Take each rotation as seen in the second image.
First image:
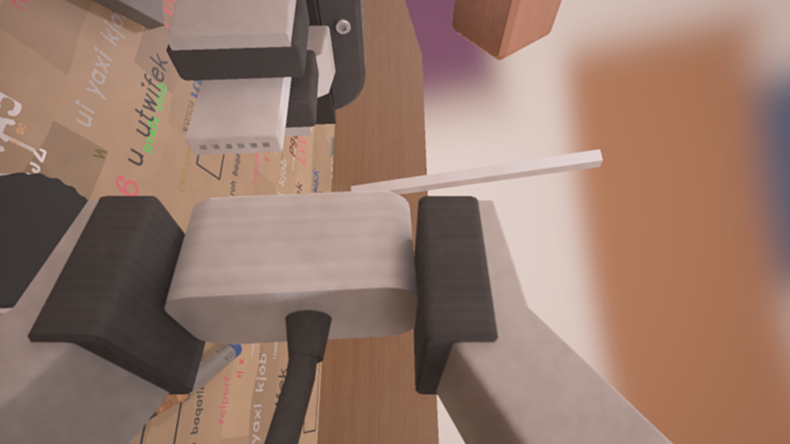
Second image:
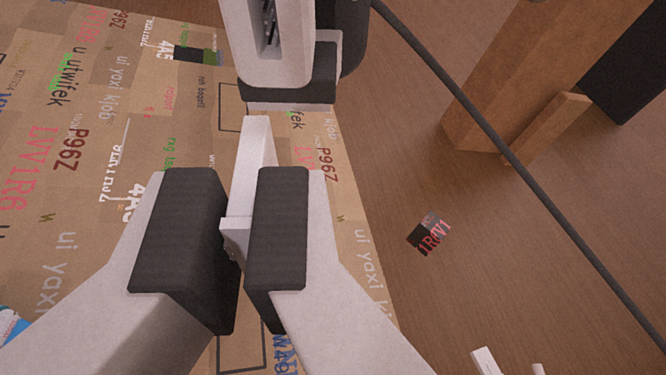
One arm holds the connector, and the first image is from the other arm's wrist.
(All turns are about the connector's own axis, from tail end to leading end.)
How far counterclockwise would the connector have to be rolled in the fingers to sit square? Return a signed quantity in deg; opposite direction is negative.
0
